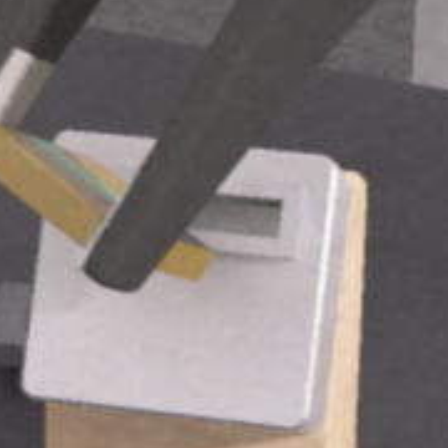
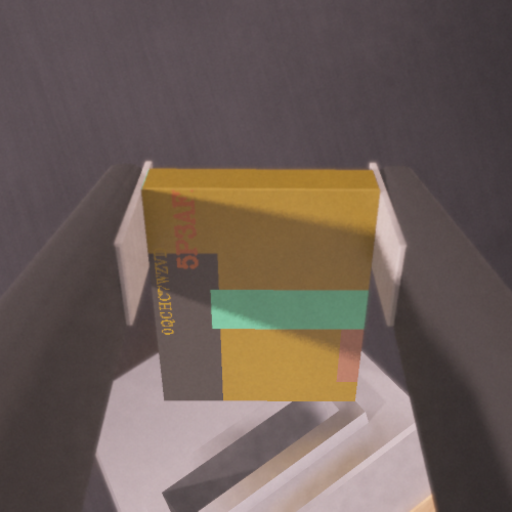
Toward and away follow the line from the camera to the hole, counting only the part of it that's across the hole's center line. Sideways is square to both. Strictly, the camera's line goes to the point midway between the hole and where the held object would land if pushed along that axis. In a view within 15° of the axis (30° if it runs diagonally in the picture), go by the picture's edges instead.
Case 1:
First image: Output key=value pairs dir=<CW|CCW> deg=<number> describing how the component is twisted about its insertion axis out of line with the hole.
dir=CW deg=29

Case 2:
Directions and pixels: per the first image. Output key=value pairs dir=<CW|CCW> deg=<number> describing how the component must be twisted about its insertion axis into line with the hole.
dir=CCW deg=29

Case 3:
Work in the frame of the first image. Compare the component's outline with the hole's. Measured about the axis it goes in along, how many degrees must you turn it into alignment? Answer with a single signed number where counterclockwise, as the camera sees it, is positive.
+29 degrees

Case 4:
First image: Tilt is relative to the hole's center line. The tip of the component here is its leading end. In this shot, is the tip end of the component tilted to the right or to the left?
It's tilted to the right.

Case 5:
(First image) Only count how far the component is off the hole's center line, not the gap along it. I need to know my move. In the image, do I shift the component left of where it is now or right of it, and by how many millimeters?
Right of it, 7.4 mm

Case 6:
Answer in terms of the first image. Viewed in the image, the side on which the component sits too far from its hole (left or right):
Left

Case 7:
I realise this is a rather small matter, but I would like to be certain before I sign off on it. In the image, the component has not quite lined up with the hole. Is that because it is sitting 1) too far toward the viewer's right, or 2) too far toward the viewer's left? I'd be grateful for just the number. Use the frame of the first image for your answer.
2

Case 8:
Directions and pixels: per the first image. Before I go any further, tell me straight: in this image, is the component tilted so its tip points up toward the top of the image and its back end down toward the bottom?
No

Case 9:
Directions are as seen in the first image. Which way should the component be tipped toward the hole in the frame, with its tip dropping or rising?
rising

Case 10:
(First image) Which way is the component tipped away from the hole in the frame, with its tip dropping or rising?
dropping

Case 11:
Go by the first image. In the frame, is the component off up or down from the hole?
down

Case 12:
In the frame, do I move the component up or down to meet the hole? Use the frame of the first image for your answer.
up

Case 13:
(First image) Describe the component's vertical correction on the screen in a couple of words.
Move it up
